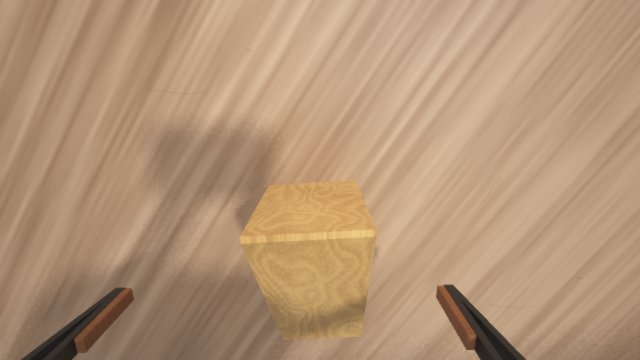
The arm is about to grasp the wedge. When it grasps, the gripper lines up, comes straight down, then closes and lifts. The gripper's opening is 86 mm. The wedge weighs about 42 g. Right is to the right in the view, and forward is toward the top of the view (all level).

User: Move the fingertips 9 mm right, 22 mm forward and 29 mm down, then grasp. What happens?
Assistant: It slips out as the fingers close.
